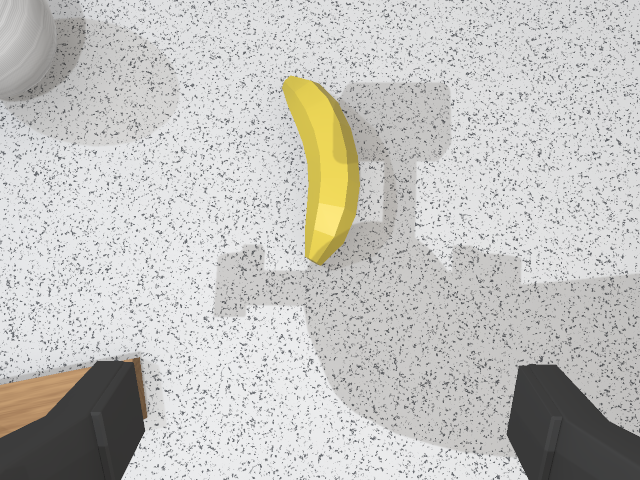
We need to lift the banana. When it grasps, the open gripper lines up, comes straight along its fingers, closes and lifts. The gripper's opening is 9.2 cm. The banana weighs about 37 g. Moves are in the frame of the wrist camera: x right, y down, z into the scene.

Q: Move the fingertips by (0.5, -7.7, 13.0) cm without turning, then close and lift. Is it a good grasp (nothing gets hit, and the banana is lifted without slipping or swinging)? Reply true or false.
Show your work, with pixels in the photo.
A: Open fingertips: (244, 168) and (418, 168)
Their height above the table: 1.3 cm
Way in: clear.
The fingers overlap it by 1.7 cm from their tips.
Width at the pads: 2.6 cm
Once gripped, the pads press on it head-on.
Weight: about 37 g
Center of mass: (325, 161)
The pads can hold that.
Answer: true
